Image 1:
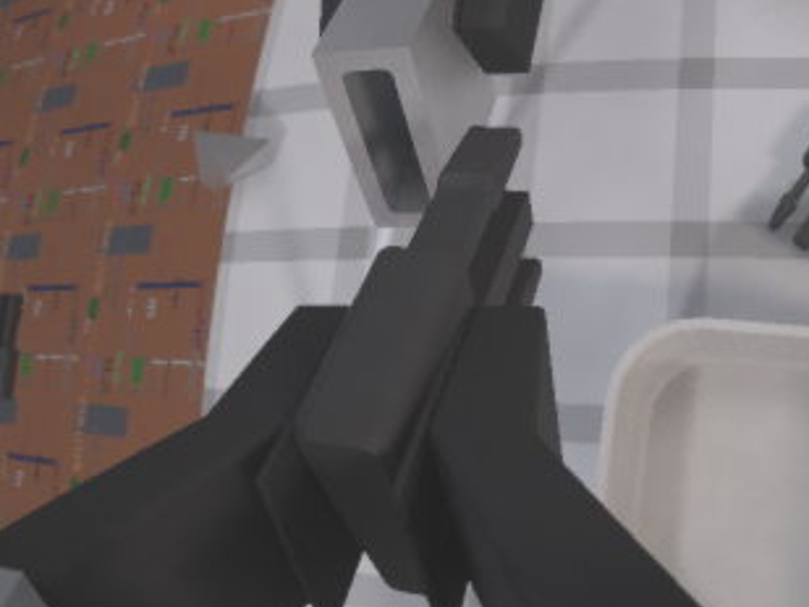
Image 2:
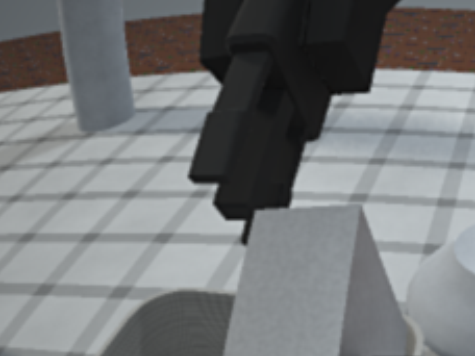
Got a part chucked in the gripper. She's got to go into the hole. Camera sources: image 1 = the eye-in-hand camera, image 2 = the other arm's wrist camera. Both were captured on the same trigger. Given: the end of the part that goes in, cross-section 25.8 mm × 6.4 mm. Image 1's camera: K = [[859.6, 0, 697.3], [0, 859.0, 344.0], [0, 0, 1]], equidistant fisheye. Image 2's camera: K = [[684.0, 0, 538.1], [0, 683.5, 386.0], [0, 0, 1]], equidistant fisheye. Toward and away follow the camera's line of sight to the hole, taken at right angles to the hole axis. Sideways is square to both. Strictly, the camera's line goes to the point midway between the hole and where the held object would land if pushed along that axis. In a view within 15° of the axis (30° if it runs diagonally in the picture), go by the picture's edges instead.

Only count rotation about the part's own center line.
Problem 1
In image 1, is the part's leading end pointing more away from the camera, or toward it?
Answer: away
